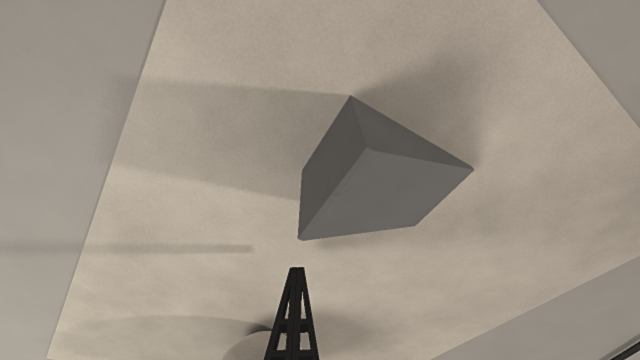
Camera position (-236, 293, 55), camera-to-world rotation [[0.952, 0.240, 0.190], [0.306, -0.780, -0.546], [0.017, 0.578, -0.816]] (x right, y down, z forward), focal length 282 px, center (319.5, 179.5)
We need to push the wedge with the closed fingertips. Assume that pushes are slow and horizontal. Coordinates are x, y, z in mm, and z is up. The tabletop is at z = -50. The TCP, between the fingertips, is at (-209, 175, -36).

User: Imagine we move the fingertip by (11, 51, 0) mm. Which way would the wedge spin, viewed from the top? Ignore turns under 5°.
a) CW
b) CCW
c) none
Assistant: c

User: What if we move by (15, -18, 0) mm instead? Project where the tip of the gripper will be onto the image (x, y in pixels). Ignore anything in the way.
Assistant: (315, 295)

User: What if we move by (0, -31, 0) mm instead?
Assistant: (282, 304)
